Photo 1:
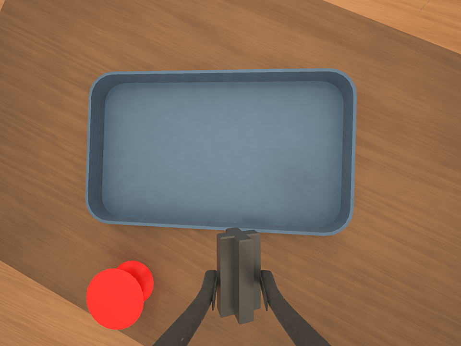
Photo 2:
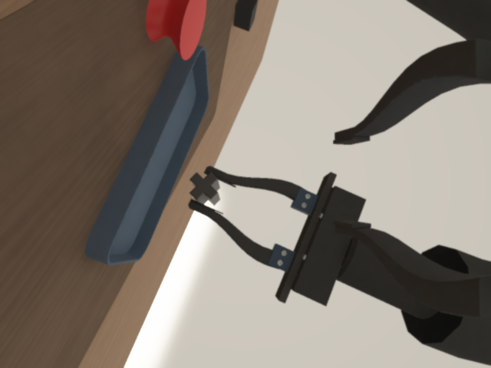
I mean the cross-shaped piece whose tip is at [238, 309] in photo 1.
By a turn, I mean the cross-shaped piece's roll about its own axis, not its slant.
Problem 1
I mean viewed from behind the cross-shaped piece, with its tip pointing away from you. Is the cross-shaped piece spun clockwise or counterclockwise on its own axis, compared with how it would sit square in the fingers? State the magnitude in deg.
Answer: 18.7° counterclockwise
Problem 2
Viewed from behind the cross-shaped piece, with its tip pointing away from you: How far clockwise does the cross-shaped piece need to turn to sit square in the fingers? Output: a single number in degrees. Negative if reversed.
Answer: 18.7
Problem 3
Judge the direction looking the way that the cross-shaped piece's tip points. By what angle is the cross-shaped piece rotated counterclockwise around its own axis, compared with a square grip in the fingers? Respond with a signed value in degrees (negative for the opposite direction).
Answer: 18.7
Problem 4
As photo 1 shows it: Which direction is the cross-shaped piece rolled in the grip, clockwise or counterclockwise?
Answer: Counterclockwise
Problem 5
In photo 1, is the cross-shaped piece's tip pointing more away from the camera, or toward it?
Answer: Away
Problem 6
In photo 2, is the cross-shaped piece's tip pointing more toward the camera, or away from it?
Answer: Toward
